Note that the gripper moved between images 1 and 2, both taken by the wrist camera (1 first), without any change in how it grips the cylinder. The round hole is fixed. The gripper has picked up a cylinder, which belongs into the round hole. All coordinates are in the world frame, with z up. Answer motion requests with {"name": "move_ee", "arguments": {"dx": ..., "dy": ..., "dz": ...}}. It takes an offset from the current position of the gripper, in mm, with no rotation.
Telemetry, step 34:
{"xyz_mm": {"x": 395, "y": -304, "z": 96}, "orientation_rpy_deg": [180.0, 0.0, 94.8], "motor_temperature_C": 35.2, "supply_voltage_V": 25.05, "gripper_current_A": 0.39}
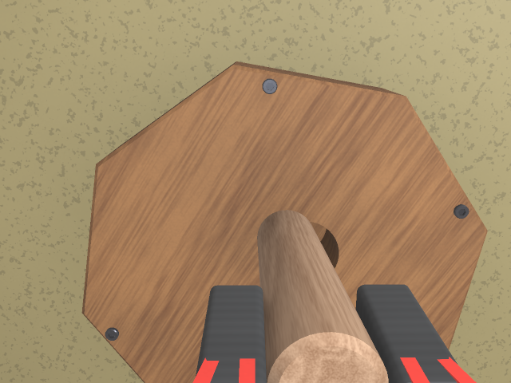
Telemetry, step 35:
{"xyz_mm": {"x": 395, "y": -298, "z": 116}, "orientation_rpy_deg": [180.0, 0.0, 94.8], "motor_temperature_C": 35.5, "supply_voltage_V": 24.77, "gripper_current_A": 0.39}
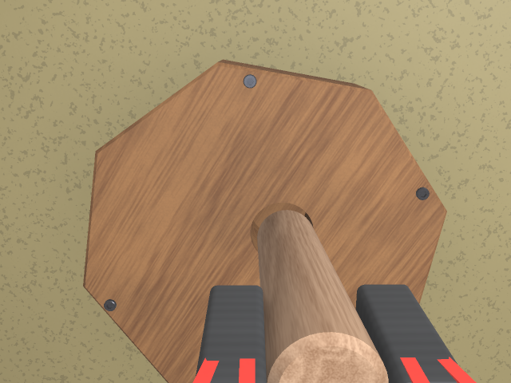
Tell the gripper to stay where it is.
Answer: {"name": "move_ee", "arguments": {"dx": 0, "dy": 0, "dz": 0}}
